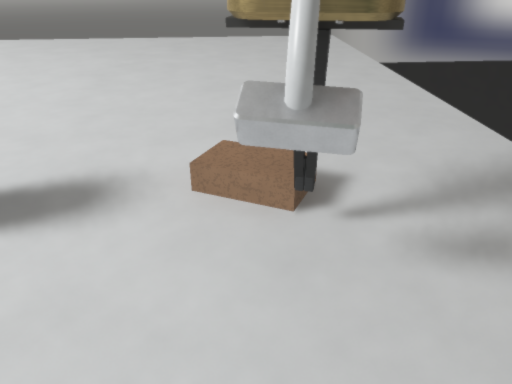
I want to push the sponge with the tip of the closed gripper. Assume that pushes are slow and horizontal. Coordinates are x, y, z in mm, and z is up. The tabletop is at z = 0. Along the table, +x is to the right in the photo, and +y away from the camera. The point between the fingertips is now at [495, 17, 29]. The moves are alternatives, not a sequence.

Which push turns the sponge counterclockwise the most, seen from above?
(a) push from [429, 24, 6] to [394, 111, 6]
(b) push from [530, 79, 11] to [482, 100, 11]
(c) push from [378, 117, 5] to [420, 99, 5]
(b)

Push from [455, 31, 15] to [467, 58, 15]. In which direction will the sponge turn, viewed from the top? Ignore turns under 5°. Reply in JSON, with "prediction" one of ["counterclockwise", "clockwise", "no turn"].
{"prediction": "counterclockwise"}

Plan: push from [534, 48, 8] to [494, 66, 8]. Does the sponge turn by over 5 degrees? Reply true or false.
false

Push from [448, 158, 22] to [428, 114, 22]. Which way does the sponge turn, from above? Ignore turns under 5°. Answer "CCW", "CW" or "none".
CCW

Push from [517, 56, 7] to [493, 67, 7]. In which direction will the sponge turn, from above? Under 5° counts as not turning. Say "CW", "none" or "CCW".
none

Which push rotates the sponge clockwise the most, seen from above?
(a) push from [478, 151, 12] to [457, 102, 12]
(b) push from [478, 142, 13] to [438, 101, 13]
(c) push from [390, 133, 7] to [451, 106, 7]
(c)
